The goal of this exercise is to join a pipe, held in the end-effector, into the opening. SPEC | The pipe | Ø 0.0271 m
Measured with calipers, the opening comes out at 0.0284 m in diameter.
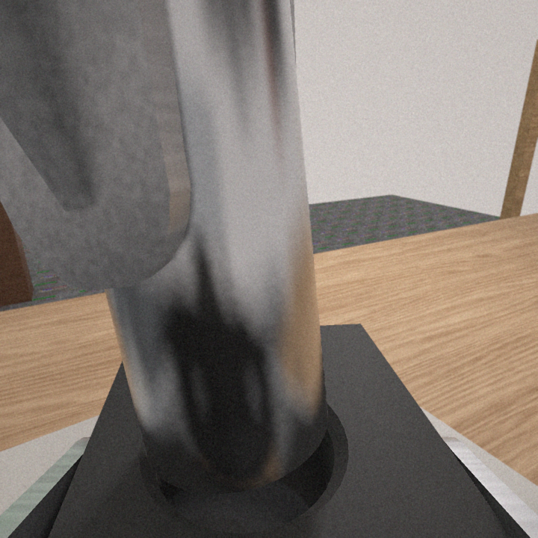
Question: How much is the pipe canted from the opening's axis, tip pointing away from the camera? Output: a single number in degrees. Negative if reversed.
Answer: -6

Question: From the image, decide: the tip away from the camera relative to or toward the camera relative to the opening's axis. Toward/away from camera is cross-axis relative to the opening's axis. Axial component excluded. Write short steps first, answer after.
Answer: Tip at (237, 418), opening at (245, 435)
Gap along the axis ≈ 5.2 mm
Pushed straight in, it lands at (238, 444)
Its miss has a component of 8.7 px toward the camera
Scale that way ≈ 4.89 px/mm
Offset = 8.7 / 4.89 = 1.8 mm
So: toward

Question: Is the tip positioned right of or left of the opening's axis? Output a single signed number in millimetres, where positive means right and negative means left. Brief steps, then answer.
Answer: Tip at (237, 418), opening at (245, 435)
Gap along the axis ≈ 5.2 mm
Pushed straight in, it lands at (238, 444)
Its miss has a component of 7.6 px left
Scale that way ≈ 6.36 px/mm
Offset = 7.6 / 6.36 = 1.2 mm
So: -1.2

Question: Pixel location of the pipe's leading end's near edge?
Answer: (236, 492)

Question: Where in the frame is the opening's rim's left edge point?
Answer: (155, 440)

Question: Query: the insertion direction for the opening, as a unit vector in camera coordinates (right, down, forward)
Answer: [-0.01, 0.94, 0.35]

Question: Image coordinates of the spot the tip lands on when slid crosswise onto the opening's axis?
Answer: (245, 409)
